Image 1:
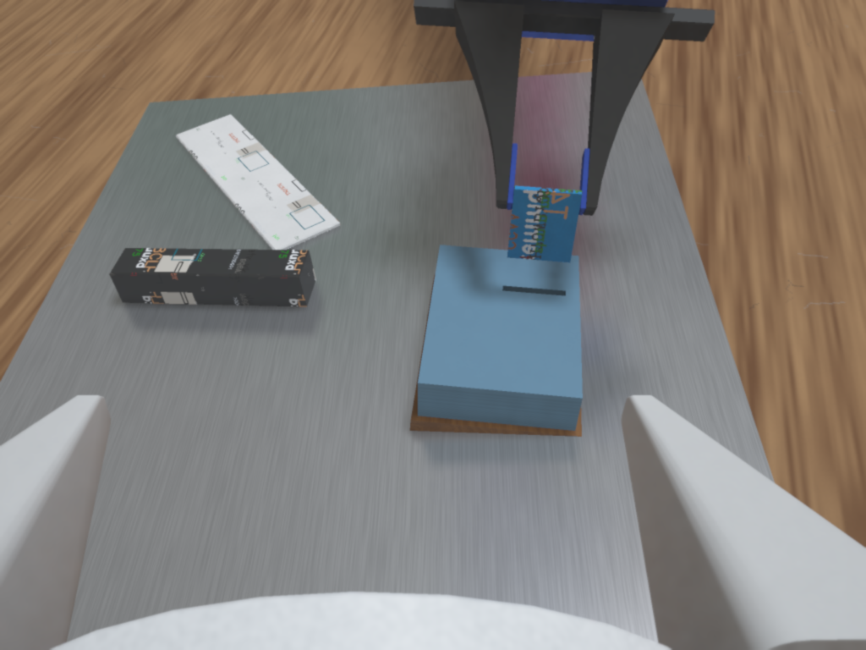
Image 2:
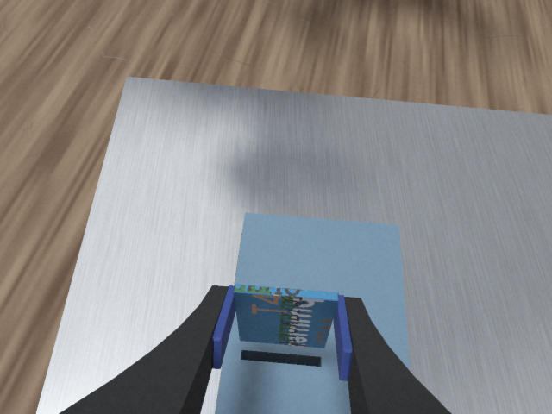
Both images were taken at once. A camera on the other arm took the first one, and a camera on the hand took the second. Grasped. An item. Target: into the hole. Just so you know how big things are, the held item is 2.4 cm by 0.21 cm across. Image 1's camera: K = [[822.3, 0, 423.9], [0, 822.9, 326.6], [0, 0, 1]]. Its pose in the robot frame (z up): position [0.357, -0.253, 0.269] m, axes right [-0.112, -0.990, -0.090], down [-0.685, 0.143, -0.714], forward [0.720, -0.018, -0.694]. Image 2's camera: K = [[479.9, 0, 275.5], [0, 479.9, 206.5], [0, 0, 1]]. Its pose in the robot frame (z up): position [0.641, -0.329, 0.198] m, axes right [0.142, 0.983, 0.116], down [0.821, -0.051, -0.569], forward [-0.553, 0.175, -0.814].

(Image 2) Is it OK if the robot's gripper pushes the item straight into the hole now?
Yes. It's lined up and straight, so guide it straight in.
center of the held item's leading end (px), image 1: [538, 258]
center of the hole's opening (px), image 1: [534, 290]
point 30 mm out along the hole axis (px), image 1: [542, 230]
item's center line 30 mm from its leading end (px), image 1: [547, 194]
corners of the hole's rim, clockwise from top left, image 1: [502, 285], [565, 290], [565, 295], [502, 290]
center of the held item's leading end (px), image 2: [282, 341]
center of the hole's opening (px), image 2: [281, 358]
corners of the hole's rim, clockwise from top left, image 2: [241, 349], [321, 356], [321, 366], [240, 359]
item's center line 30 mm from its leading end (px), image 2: [285, 295]
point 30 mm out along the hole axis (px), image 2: [284, 321]
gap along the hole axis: 16.2 mm
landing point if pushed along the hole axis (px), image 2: [280, 359]
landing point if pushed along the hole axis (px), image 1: [534, 290]
